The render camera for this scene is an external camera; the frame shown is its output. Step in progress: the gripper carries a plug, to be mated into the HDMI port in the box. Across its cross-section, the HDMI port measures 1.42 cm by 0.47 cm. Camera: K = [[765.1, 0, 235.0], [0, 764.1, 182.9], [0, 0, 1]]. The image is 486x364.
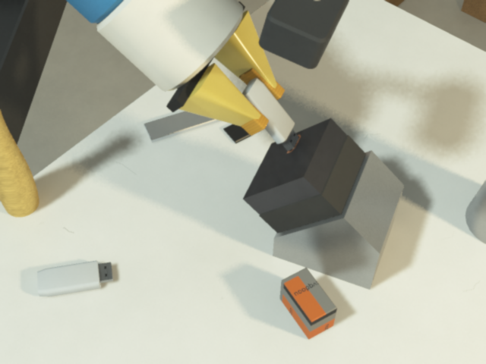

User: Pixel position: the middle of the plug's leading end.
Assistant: (294, 143)
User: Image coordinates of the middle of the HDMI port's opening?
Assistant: (294, 143)
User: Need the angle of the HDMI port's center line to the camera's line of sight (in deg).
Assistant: 68°
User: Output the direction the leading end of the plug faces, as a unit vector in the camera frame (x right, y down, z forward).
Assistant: [0.60, 0.69, 0.40]
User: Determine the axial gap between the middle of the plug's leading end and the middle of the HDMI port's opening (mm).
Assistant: 1.8 mm
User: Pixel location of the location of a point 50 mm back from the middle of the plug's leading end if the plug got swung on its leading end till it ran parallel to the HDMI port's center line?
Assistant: (243, 91)
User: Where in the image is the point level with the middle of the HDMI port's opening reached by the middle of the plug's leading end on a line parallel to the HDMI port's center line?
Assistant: (295, 145)
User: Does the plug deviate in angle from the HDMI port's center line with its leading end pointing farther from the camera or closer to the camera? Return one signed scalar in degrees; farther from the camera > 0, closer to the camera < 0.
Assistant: 2
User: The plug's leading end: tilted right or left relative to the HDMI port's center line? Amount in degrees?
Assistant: Left, 5°
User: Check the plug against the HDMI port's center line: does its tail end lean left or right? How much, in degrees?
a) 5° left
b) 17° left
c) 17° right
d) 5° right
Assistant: d
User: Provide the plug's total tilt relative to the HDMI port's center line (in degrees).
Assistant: 6°
